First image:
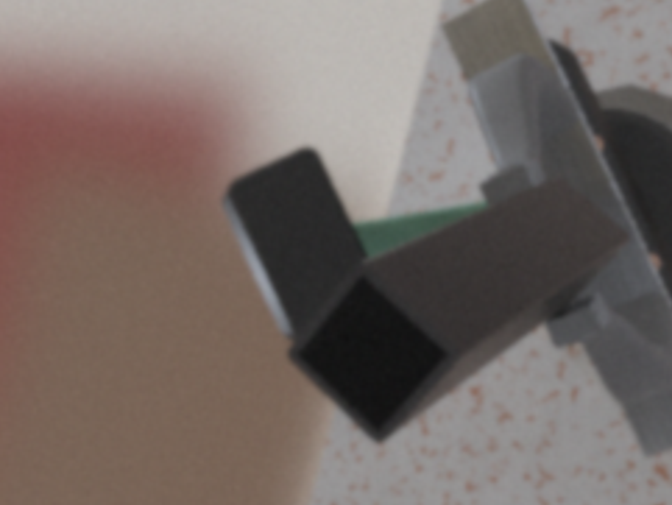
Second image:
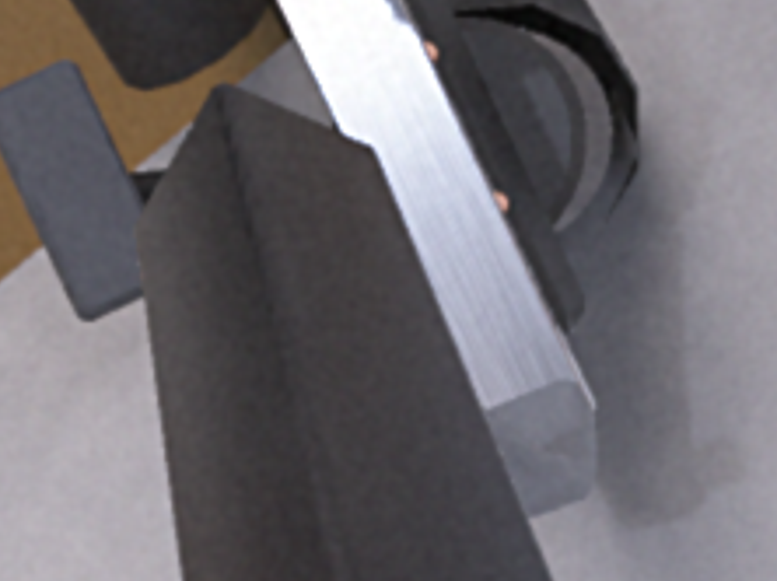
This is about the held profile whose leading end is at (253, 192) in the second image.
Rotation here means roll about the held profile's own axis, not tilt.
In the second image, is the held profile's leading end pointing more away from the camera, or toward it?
Away
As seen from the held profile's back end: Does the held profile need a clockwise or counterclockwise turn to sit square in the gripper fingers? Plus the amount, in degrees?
Counterclockwise, 23.9 degrees
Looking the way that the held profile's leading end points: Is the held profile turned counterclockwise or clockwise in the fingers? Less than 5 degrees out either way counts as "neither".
Clockwise
